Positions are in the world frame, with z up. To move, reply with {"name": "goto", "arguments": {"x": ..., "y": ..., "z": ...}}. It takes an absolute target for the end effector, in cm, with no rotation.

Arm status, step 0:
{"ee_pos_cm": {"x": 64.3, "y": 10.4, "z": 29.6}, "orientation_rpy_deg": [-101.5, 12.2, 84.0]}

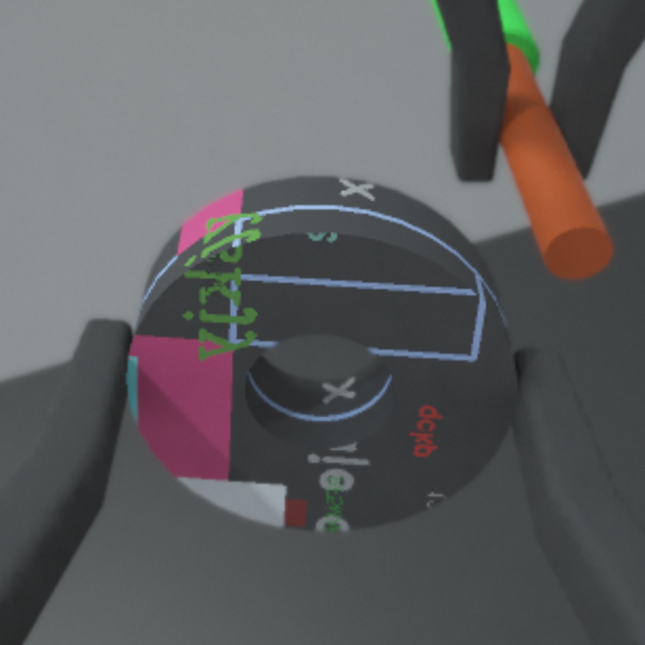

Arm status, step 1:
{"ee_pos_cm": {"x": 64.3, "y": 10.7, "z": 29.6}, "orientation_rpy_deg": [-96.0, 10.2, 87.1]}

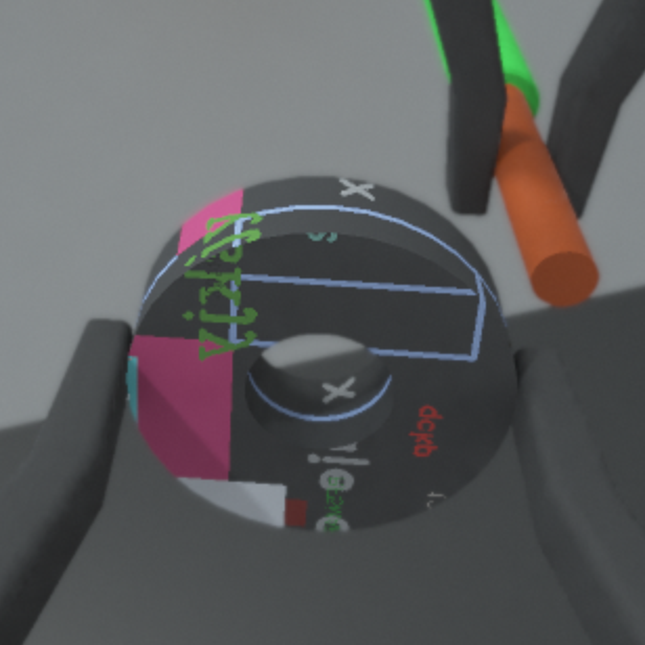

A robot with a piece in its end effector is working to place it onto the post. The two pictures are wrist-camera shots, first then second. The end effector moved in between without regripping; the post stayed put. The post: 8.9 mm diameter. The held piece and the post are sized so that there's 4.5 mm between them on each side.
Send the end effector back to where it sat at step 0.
{"name": "goto", "arguments": {"x": 64.3, "y": 10.4, "z": 29.6}}
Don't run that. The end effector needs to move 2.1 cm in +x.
{"name": "goto", "arguments": {"x": 66.4, "y": 10.7, "z": 29.6}}
